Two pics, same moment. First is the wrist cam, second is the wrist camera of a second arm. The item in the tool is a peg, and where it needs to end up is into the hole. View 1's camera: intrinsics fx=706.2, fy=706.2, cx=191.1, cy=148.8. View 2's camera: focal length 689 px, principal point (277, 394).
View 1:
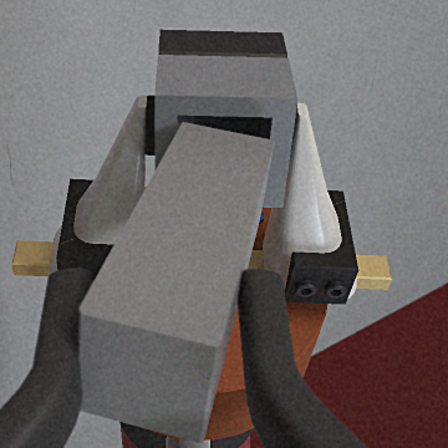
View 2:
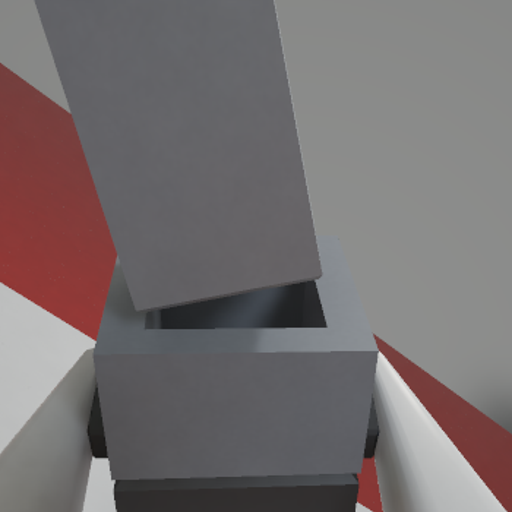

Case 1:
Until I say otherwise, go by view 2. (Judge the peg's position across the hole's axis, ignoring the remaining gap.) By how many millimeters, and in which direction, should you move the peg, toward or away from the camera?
2 mm away from the camera
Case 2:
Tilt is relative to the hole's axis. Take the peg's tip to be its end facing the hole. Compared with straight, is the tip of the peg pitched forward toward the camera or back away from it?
The tip is pitched forward toward the camera.
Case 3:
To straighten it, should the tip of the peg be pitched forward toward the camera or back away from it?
The tip should be pitched back away from the camera.
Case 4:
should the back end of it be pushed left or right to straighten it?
right
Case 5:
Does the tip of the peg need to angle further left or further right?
Further left
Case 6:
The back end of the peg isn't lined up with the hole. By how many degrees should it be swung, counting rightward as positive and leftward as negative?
+13°
